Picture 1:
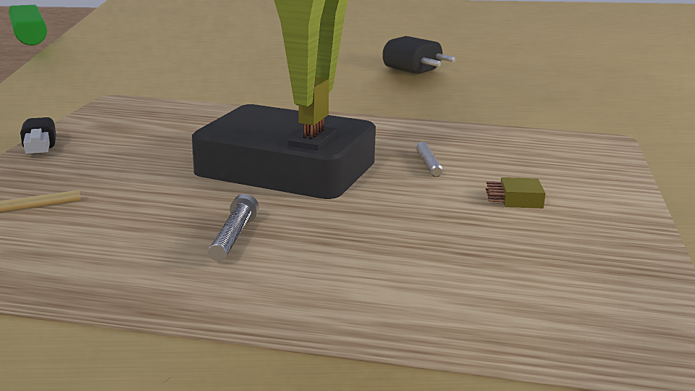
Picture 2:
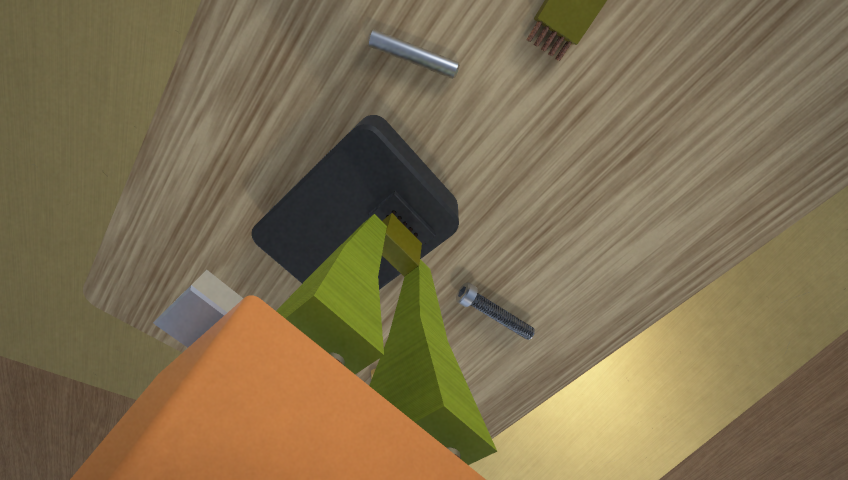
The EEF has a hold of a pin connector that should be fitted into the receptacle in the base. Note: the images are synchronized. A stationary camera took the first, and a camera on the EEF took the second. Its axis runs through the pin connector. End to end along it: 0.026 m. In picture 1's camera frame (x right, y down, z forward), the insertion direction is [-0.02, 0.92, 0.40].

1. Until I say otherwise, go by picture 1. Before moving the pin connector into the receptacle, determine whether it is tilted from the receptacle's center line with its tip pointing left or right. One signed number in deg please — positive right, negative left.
0

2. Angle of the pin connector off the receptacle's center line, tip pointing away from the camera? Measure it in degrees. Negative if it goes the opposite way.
0

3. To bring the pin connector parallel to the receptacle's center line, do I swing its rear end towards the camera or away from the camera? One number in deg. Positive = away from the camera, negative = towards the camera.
0
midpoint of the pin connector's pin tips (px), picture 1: (313, 133)
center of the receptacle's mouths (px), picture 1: (313, 133)
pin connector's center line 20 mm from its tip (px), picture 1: (314, 94)
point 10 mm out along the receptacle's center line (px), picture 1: (313, 114)
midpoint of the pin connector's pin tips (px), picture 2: (402, 226)
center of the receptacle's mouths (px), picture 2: (401, 226)
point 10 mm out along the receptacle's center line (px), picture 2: (399, 236)
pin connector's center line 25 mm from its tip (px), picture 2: (395, 254)
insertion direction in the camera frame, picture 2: [0.07, -0.47, 0.88]
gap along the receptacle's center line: 0.2 mm
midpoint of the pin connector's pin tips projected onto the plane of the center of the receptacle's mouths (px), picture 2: (402, 225)
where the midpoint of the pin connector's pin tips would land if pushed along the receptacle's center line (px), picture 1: (313, 133)
